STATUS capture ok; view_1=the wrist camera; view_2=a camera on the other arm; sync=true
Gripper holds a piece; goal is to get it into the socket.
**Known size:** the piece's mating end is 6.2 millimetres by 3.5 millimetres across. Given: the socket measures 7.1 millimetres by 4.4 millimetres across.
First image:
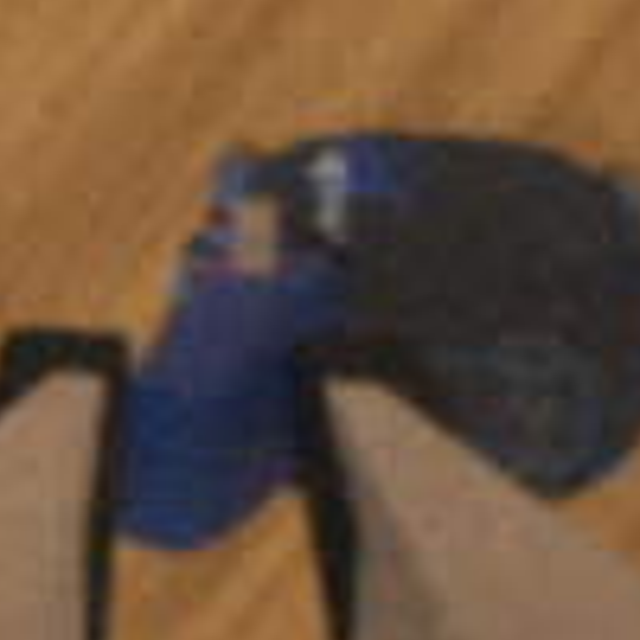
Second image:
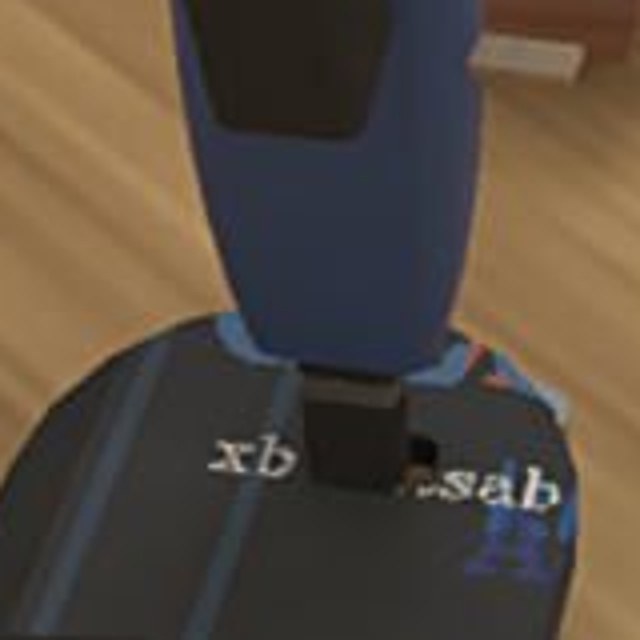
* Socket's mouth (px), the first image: (313, 272)
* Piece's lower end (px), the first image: (330, 283)
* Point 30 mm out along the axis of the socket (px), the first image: (292, 365)
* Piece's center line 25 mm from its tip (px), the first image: (268, 352)
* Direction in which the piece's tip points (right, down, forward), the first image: [0.28, -0.18, 0.94]
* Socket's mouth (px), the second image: (379, 457)
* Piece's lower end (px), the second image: (359, 472)
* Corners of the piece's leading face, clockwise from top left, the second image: (319, 448), (413, 461), (399, 497), (303, 483)
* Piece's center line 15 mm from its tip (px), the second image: (346, 282)
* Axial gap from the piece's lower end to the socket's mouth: 0.4 mm
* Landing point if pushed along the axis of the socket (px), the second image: (359, 476)
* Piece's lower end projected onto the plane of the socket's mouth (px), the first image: (331, 282)

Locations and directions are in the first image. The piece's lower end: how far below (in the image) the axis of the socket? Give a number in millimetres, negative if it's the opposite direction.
+0.9

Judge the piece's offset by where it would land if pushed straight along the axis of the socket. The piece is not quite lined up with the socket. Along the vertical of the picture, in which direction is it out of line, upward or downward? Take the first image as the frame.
Downward

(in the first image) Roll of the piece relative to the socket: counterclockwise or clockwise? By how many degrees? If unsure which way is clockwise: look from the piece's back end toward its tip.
1° clockwise

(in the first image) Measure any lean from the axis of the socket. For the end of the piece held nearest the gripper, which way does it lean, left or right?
left

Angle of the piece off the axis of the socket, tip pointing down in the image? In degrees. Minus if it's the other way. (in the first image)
+1

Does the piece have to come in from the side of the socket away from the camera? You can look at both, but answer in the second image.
No

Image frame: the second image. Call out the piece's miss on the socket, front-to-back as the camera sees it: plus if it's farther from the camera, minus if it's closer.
-1.4 mm
